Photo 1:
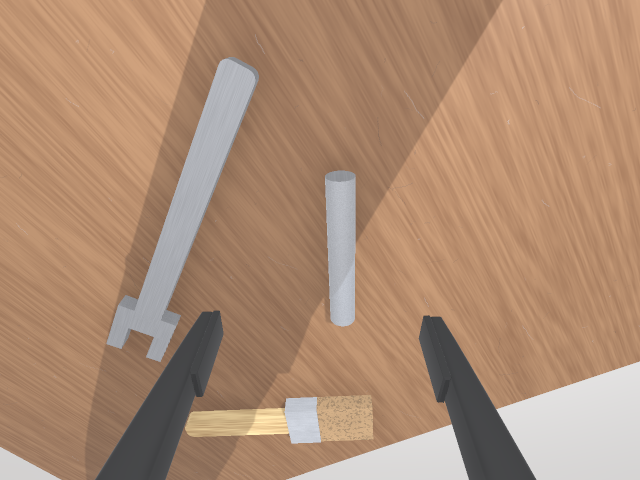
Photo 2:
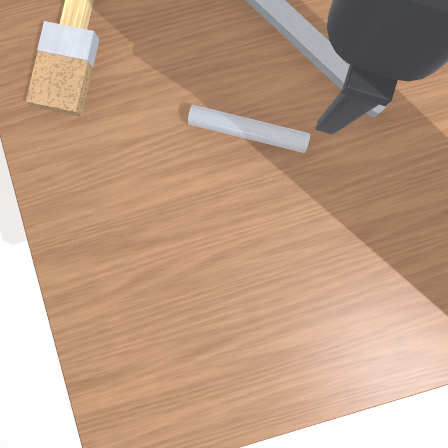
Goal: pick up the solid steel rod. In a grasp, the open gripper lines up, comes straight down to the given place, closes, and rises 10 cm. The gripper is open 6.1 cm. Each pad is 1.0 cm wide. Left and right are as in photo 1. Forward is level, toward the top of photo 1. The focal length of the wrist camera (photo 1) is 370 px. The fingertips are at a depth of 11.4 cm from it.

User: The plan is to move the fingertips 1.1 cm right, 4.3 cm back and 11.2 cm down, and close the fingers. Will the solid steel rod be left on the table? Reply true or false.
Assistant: false

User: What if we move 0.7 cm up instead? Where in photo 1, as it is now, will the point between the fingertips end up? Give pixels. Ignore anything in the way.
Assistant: (320, 340)

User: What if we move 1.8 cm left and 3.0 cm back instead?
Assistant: (270, 387)

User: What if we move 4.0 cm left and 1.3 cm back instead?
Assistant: (199, 352)

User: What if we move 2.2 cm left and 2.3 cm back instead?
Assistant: (256, 372)
